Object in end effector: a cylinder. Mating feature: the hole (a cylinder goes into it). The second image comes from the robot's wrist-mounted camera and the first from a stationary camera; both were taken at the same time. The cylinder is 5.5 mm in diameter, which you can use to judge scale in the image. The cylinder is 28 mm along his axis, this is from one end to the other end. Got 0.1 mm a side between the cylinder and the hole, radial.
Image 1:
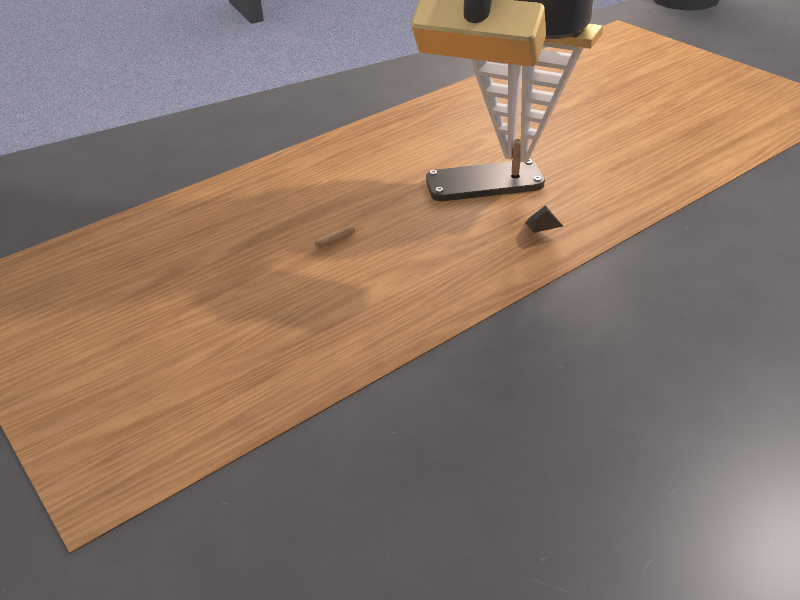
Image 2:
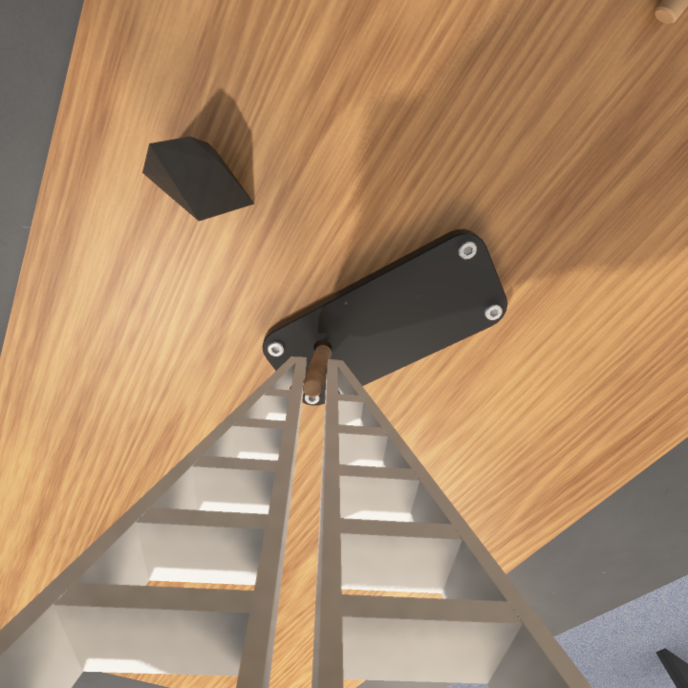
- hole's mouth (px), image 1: (515, 176)
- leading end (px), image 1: (515, 173)
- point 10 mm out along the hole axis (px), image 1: (516, 163)
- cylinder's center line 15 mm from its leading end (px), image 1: (516, 156)
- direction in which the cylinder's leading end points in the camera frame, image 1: [0.04, 0.64, 0.77]
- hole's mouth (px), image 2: (322, 348)
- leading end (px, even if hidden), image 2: (323, 352)
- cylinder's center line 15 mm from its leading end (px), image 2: (317, 369)
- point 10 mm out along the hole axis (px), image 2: (321, 363)
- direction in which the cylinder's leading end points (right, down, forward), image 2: [0.06, -0.32, 0.94]
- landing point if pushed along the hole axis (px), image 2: (323, 349)
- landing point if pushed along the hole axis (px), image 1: (515, 175)
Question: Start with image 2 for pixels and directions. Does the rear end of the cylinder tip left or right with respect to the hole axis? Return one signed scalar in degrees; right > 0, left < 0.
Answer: -5.0
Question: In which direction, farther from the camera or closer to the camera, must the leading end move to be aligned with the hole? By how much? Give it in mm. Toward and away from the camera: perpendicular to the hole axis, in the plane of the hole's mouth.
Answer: 0.6 mm closer
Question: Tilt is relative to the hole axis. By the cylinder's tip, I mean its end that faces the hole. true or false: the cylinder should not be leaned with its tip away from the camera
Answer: true
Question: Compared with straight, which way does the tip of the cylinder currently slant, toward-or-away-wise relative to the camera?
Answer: Away from the camera
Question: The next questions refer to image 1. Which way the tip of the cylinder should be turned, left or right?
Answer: It should be turned to the right.
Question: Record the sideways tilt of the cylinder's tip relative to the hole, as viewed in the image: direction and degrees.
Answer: Left, 1.6°
